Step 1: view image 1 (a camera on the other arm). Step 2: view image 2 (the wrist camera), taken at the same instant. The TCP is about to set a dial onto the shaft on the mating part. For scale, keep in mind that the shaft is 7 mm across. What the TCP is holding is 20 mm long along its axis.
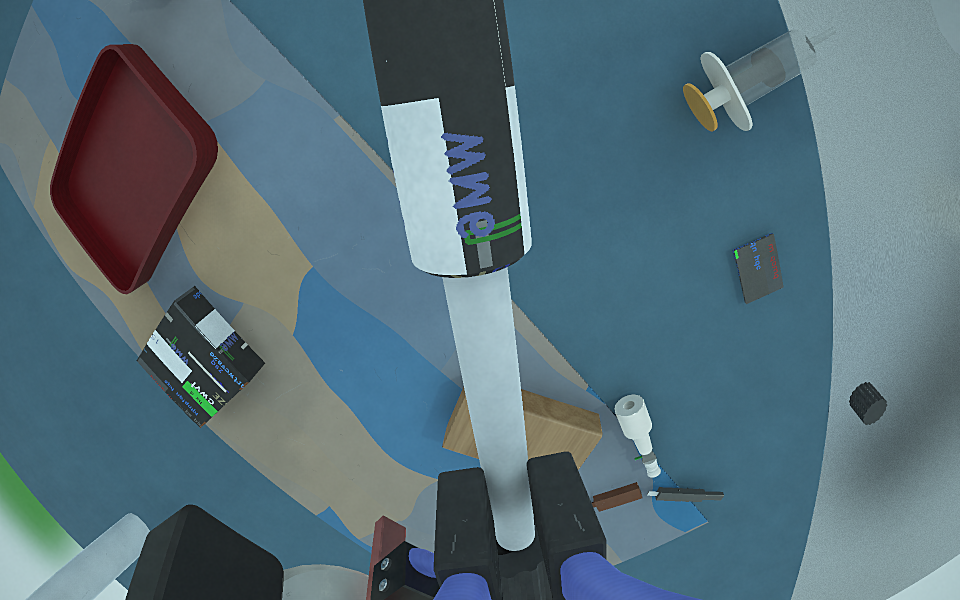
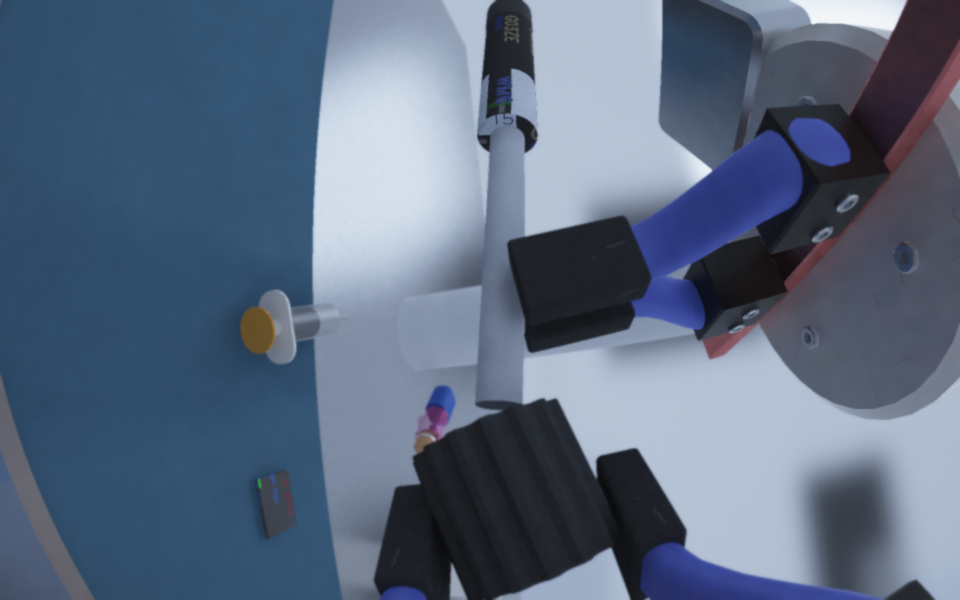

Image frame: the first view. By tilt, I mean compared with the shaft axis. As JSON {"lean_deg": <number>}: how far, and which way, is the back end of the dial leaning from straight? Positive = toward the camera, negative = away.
{"lean_deg": 25}

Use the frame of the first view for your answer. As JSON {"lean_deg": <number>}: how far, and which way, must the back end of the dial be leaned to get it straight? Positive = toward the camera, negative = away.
{"lean_deg": -25}

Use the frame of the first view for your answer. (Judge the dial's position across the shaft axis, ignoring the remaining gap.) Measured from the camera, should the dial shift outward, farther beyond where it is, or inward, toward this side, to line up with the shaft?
Inward

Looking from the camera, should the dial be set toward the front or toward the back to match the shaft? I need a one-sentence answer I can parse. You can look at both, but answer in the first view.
It should be set toward the front.

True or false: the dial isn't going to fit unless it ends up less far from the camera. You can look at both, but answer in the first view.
True

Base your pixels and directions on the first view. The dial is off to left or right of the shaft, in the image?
Left

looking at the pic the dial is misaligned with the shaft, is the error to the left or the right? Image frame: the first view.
to the left
